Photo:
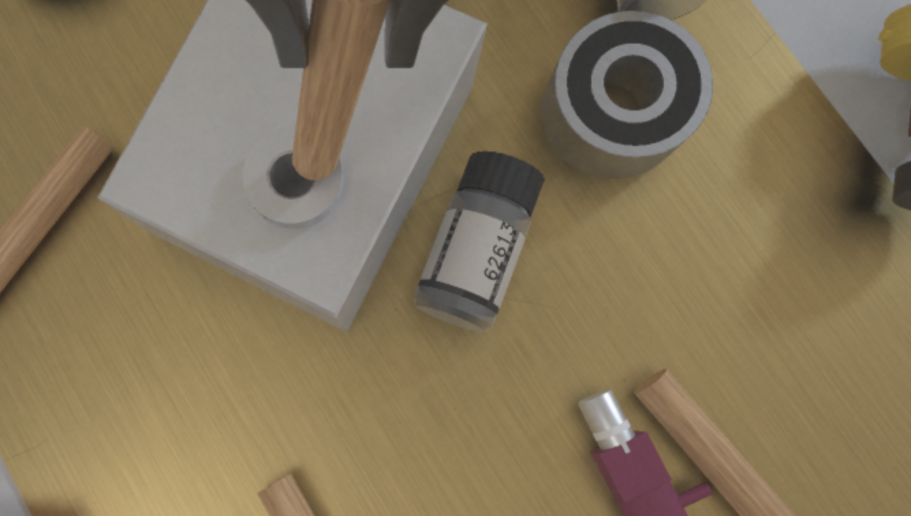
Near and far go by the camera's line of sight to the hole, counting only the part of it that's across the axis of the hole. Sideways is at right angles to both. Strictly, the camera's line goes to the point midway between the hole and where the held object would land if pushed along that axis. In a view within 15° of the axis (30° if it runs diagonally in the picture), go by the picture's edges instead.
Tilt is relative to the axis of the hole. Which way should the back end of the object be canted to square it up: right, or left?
It should be canted left.
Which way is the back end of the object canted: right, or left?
It's canted right.
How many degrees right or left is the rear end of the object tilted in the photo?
10° right.
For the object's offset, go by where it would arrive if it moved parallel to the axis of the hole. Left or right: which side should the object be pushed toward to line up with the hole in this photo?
left
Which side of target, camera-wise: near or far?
Far.
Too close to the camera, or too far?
Too far.
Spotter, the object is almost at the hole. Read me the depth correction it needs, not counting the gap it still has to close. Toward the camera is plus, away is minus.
+0.6 mm
